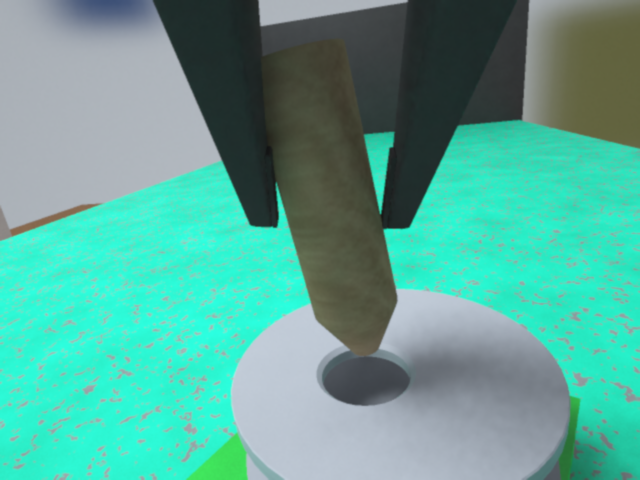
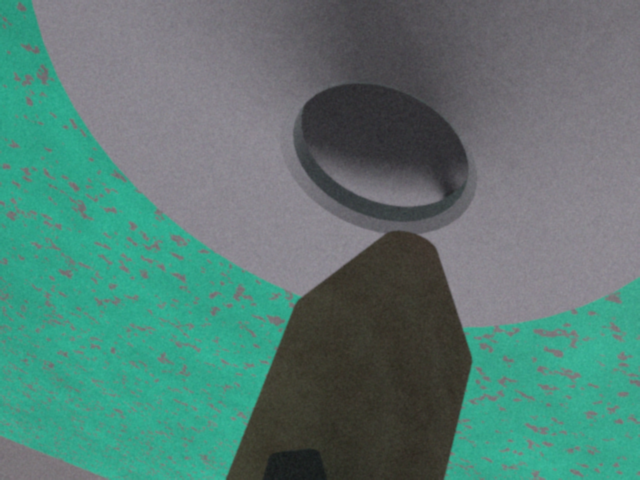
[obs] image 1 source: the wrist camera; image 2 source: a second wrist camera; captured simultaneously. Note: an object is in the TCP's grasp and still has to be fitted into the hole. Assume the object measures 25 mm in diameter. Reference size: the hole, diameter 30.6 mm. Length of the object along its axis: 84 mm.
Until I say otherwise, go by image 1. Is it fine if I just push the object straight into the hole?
Not yet. Swing the object's tail end 8° right, pivoting on its tip. Shift the object 10 mm farther from the camera. Then slide it straight in.
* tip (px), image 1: [365, 347]
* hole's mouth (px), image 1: [365, 369]
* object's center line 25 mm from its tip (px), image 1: [347, 274]
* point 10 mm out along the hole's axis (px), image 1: [363, 345]
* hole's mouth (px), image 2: [374, 165]
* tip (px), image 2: [409, 247]
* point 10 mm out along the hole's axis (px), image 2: [355, 208]
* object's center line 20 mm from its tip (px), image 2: [369, 372]
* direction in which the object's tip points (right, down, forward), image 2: [0.33, -0.82, 0.47]
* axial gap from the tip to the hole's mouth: 16 mm
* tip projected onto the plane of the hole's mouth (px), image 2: [436, 171]
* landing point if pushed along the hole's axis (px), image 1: [369, 390]
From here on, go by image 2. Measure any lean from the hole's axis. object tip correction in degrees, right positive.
2
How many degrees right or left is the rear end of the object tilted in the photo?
2° right.
